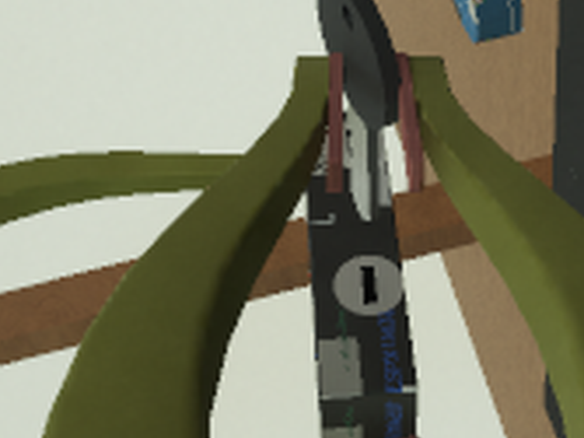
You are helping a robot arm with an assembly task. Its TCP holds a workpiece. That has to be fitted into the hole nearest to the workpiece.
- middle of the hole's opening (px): (369, 284)
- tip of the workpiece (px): (365, 212)
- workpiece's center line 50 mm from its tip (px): (356, 15)
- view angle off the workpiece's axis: 37°
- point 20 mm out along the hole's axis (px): (369, 224)
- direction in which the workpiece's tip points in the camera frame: [0.02, 0.71, 0.70]
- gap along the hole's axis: 26.9 mm
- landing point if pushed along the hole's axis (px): (365, 295)
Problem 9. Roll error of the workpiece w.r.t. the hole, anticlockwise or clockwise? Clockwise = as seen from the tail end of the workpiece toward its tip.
anticlockwise
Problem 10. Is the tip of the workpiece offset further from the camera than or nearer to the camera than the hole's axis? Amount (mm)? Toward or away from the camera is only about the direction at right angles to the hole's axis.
nearer, 2.6 mm
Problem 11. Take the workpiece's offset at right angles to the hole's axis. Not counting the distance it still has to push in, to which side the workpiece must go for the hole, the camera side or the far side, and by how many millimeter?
To the far side, 2.6 mm.
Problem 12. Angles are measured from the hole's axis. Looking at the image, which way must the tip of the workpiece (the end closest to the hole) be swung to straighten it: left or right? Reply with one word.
left
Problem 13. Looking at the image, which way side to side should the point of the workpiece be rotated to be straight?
Left
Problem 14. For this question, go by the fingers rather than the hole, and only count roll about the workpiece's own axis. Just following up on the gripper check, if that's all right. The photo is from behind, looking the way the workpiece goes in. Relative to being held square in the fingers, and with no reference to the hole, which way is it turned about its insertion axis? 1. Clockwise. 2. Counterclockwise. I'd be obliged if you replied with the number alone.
2
